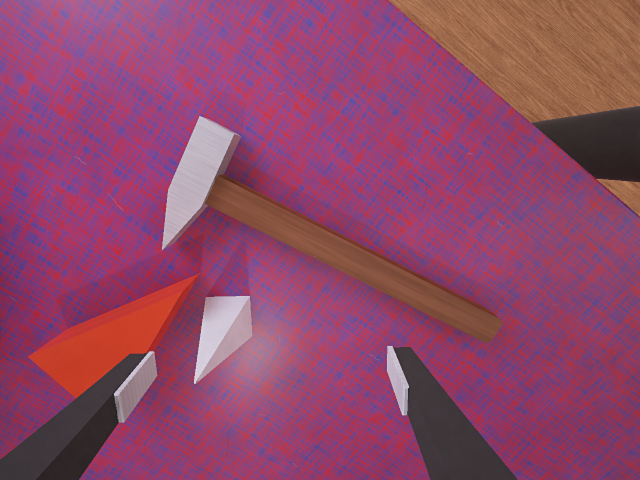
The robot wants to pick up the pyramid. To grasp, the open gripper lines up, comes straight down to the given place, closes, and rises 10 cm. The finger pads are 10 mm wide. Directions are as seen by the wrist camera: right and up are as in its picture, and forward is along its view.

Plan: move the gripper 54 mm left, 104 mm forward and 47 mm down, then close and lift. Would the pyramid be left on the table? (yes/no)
yes

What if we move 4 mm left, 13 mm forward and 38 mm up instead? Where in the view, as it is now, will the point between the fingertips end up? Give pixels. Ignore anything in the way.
(267, 254)

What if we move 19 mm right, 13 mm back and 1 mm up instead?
(324, 369)

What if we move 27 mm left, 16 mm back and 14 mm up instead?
(180, 331)

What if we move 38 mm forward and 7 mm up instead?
(282, 317)

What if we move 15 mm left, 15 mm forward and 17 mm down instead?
(238, 388)

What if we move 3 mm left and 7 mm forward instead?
(266, 354)

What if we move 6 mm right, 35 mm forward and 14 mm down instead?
(295, 365)
